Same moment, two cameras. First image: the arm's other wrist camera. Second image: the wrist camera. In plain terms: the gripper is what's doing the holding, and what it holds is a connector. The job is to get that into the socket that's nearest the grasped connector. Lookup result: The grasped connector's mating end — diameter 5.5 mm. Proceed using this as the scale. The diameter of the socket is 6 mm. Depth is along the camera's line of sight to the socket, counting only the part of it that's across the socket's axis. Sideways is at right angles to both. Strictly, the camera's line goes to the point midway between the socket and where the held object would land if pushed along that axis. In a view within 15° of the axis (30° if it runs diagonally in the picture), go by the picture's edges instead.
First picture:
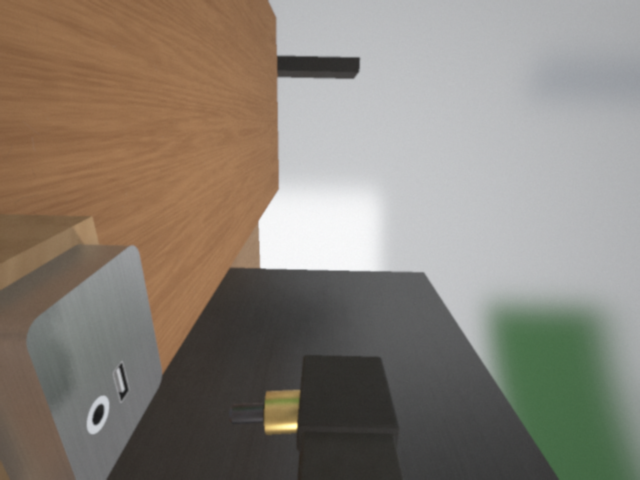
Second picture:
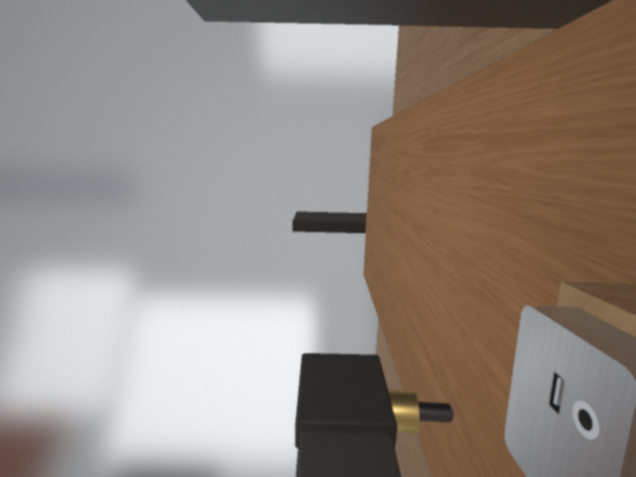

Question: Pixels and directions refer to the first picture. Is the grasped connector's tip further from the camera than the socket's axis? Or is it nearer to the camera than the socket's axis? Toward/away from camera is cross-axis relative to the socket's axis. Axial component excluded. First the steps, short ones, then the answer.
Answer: The first picture: tip at [230, 414], socket at [98, 414]
The second picture: tip at [451, 412], socket at [585, 419]
Let g be the gap along the axis, d the offset away from the first picture's camera, and s the offset downward in the first picture
s ≈ -1.0 mm
In the first picture it looks 35.2 mm out along the axis: 0.87 g + 0.49 d = 35.2
In the second picture it looks -0.9 mm across the axis (down is positive): -1.0 d - 0.05 s = -0.9
Solving: g = 39.9 mm, d = 1.0 mm
Answer: further

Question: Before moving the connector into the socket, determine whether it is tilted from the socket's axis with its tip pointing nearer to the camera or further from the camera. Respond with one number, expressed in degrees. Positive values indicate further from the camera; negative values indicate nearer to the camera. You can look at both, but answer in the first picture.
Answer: -1

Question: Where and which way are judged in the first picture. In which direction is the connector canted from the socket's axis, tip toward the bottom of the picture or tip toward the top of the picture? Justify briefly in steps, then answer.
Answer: Tip at [230, 414]
10 mm back along its center line: [263, 412]
If it were straight, that would be at [263, 414]
The difference has a component of 2.4 px toward the top of the picture
At about 3.65 px/mm, that's 2.4 / 3.65 = 0.7 mm
Its tail end leans asin(0.7 / 10) = 4° that way, so its tip points toward the bottom of the picture
Answer: down
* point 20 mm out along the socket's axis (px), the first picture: [164, 416]
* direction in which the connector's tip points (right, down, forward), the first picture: [-1.00, 0.02, -0.05]
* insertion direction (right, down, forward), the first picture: [-1.00, -0.02, 0.00]
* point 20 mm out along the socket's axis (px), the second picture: [518, 417]
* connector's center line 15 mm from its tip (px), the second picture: [402, 410]
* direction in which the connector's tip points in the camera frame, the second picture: [1.00, 0.01, -0.08]
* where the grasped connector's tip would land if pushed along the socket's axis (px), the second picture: [582, 416]
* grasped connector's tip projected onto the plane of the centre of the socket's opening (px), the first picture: [101, 410]

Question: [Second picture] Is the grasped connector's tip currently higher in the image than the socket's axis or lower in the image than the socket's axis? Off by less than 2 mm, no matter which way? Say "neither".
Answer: neither
